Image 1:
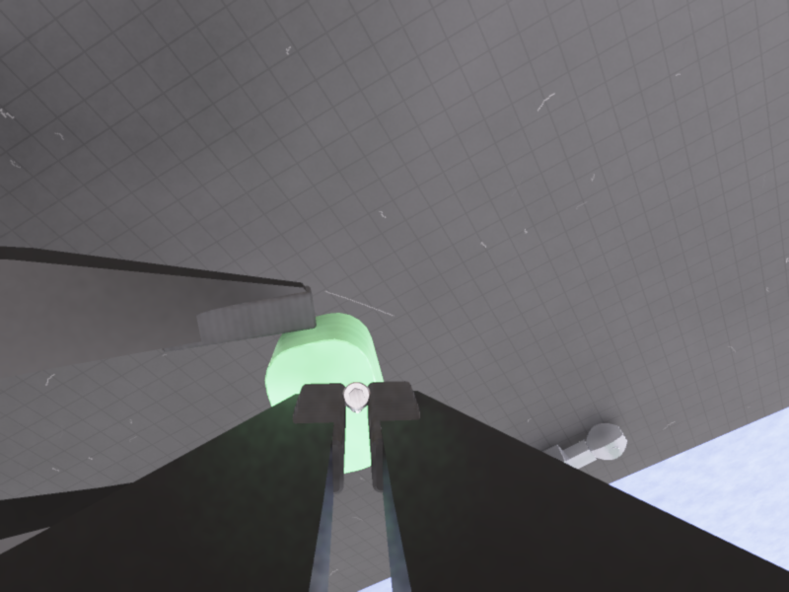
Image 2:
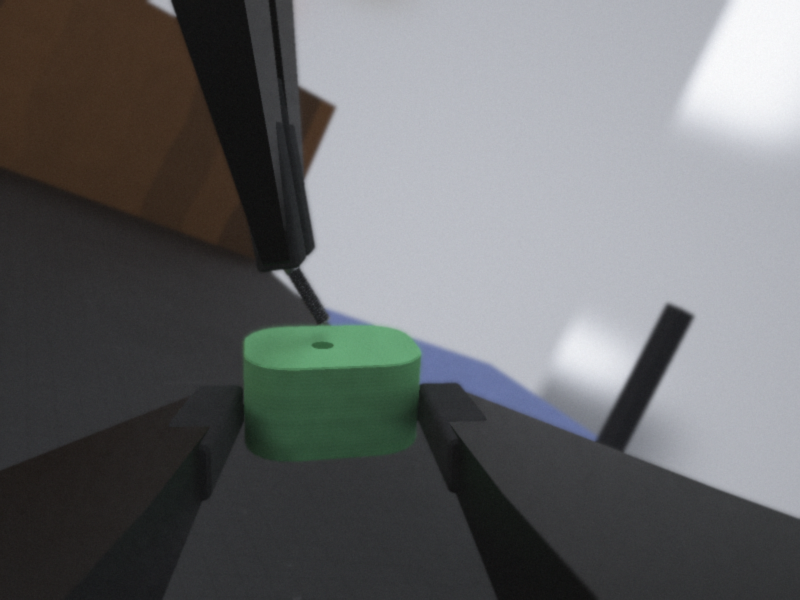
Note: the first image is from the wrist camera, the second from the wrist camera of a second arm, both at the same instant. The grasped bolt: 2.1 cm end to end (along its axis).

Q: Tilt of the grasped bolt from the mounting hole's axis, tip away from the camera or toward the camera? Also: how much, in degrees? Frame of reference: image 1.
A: away, 31.9°
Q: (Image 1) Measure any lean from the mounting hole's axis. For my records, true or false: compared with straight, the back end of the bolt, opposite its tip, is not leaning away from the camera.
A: True
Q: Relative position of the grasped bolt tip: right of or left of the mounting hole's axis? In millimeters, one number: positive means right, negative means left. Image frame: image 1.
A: 6.5
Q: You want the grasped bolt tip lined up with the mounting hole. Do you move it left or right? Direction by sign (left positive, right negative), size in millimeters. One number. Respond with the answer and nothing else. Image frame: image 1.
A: 6.5
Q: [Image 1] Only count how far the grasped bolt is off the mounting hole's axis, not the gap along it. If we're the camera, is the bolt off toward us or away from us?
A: toward us
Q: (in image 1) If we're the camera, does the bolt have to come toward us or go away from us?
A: away from us
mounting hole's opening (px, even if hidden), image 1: (324, 403)
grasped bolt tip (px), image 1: (356, 405)
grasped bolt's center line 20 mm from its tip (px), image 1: (356, 396)
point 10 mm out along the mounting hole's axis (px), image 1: (320, 428)
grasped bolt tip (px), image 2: (324, 321)
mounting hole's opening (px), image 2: (322, 345)
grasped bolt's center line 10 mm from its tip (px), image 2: (295, 274)
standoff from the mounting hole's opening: 2.1 mm
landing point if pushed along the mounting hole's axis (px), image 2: (323, 333)
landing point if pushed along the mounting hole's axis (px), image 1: (356, 400)
